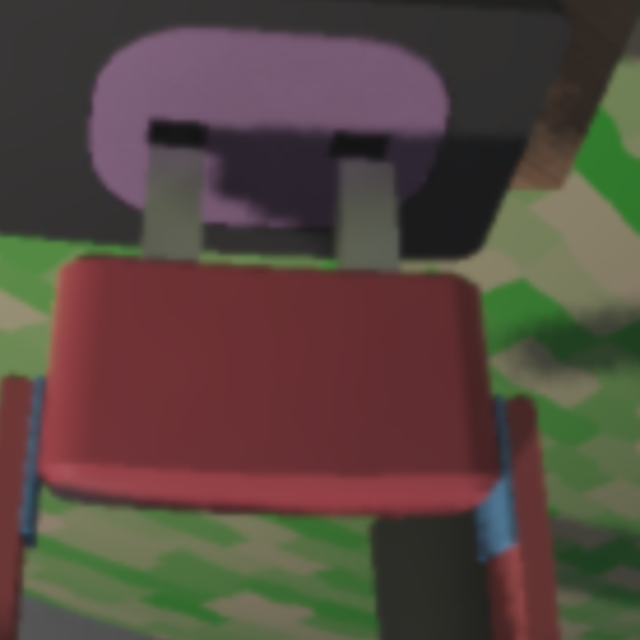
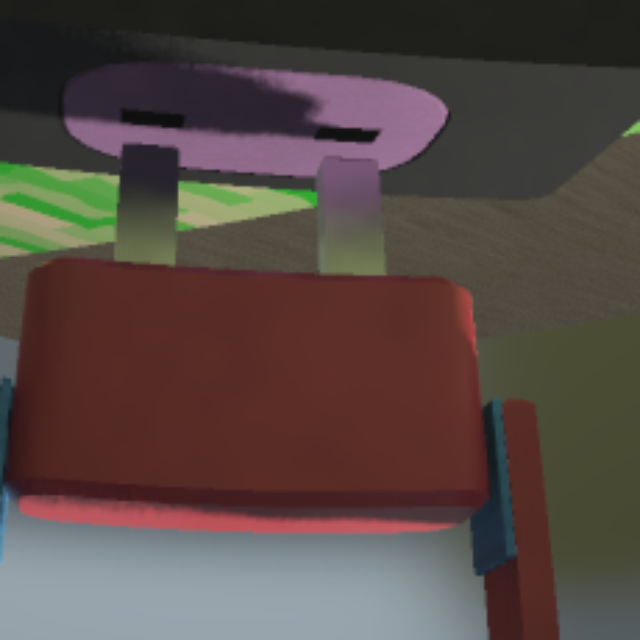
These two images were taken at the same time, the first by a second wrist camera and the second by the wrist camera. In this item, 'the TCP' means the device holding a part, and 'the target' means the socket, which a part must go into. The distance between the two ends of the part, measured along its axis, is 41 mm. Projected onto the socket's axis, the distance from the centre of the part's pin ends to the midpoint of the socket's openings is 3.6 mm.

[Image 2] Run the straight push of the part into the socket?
No. Tilt the part's tail end 11 deg further from the camera, pivoting on its leading end. Then push it straight in.
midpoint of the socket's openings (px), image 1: (269, 140)
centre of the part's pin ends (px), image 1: (270, 160)
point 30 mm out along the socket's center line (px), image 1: (280, 353)
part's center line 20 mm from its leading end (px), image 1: (270, 317)
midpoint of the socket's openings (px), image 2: (250, 127)
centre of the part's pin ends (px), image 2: (249, 159)
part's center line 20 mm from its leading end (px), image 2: (249, 324)
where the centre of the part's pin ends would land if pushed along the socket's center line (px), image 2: (250, 129)
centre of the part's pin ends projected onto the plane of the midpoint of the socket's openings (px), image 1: (269, 138)
